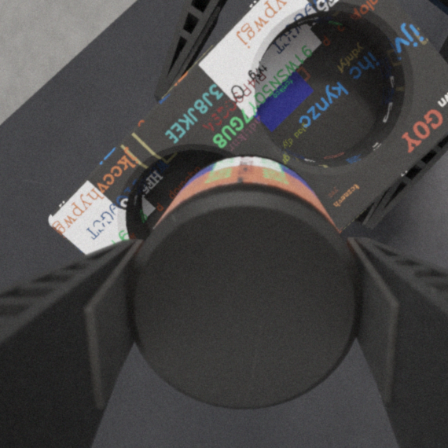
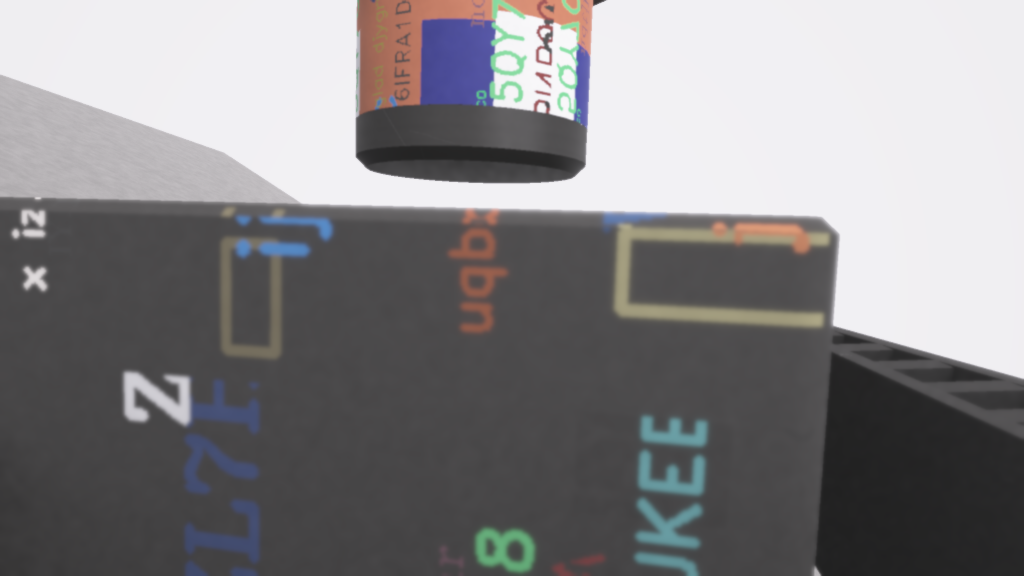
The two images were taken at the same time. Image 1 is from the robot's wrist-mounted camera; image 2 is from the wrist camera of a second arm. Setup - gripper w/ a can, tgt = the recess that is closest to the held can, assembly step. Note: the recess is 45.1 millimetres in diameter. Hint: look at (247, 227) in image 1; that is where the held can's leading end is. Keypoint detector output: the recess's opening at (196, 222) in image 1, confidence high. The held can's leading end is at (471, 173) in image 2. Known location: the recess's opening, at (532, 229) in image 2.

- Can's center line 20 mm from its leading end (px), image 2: (474, 66)
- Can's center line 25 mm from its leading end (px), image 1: (246, 256)
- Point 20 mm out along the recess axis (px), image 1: (188, 242)
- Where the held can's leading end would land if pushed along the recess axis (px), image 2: (470, 227)
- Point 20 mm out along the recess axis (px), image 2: (535, 133)

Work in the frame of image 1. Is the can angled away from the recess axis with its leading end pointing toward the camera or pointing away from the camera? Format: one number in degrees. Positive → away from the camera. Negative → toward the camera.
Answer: 0

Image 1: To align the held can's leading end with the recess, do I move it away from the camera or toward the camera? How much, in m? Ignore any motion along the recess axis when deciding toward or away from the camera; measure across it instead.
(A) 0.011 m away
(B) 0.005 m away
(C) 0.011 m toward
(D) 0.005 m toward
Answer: B

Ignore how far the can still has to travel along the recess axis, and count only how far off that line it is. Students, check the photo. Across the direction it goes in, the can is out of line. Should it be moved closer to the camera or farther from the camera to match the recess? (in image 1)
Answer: Farther
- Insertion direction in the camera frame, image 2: [-0.03, 1.00, 0.08]

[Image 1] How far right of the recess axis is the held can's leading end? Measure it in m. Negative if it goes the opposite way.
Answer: +0.015
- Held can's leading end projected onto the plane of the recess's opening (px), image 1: (247, 218)
